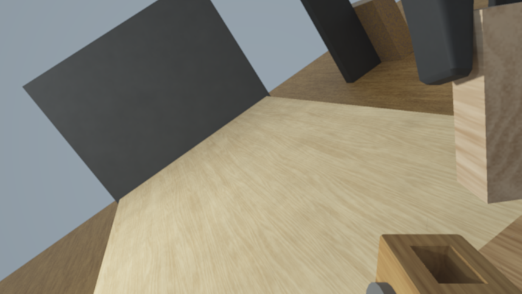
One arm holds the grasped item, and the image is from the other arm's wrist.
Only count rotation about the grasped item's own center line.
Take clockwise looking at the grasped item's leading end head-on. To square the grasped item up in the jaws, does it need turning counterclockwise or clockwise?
Clockwise
